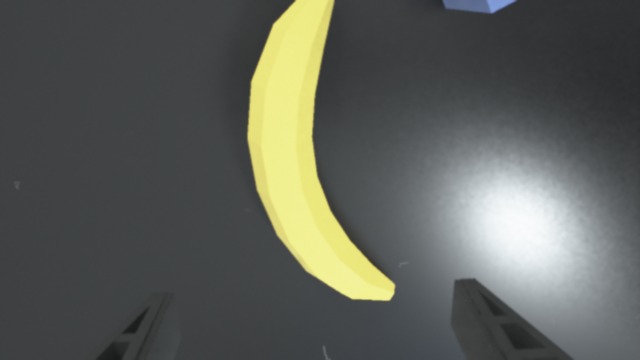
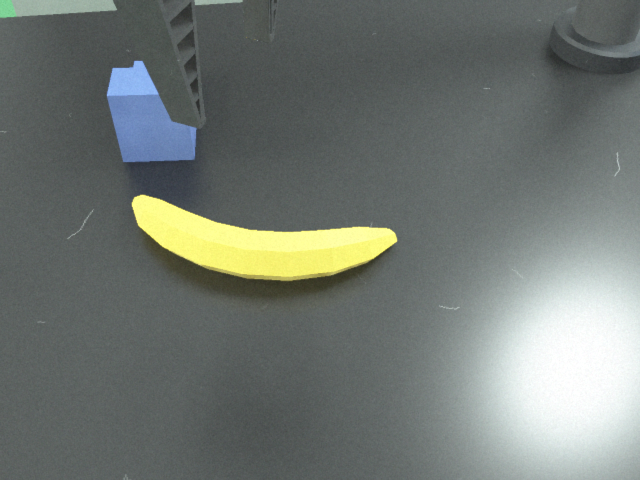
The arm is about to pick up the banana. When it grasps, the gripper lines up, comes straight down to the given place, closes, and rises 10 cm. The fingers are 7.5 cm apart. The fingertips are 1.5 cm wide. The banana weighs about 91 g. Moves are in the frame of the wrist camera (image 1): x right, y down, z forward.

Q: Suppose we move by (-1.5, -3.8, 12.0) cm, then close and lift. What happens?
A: It's held firmly, and lifts cleanly.

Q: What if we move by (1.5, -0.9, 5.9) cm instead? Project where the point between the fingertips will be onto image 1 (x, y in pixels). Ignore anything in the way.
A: (355, 245)

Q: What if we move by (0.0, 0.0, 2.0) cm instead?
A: (316, 291)
